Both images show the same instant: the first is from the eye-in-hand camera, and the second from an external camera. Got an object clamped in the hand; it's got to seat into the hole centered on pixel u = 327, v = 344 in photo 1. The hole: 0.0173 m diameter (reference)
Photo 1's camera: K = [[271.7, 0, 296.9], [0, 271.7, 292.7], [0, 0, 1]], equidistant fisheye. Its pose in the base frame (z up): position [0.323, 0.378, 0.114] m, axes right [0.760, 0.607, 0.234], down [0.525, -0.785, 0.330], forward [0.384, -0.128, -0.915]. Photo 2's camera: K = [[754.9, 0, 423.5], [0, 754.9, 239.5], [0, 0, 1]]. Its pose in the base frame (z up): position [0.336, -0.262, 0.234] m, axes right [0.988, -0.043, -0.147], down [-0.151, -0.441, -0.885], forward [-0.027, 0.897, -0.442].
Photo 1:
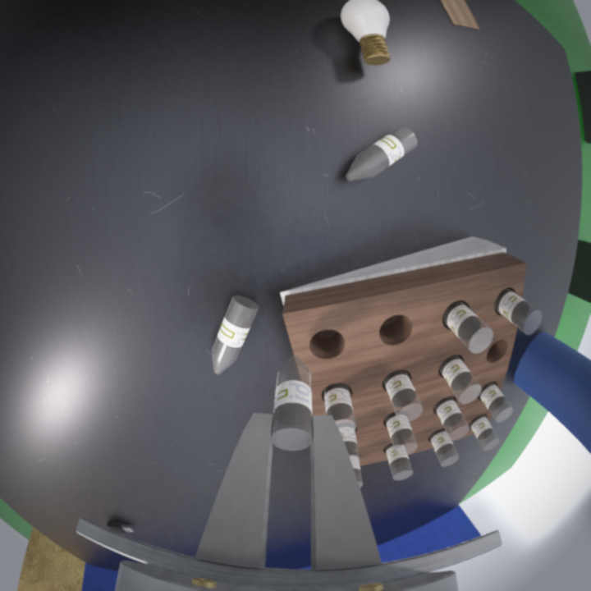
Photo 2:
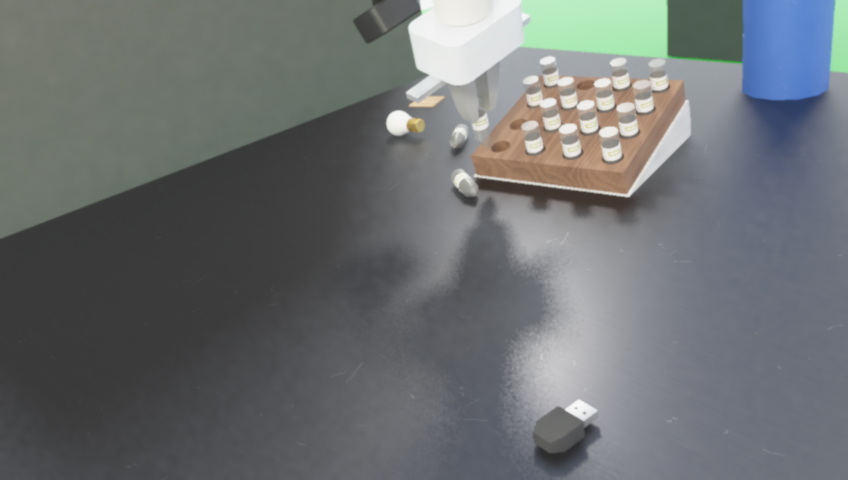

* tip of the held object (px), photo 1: x=294, y=357
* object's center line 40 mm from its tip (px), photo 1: x=292, y=430
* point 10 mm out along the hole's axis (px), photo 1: x=329, y=357
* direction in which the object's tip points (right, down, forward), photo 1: [0.01, -0.42, 0.91]
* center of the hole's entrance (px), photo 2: x=500, y=146
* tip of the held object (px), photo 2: x=486, y=147
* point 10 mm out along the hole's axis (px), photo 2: x=497, y=136
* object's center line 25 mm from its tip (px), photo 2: x=479, y=122
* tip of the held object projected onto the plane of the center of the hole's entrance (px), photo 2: x=489, y=156
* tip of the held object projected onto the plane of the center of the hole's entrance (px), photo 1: x=294, y=345
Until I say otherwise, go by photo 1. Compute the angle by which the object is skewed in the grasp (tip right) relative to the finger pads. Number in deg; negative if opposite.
0
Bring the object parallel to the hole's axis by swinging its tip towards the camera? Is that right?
no
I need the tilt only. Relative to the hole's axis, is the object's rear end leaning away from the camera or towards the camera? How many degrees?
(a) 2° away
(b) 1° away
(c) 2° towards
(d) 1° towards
a
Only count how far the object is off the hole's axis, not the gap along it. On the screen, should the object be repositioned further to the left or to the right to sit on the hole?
It should be repositioned further to the right.
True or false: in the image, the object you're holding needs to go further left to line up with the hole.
False
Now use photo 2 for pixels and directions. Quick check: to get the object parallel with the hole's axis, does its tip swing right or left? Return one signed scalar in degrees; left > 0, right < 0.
-1
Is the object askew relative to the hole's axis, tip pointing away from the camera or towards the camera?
away
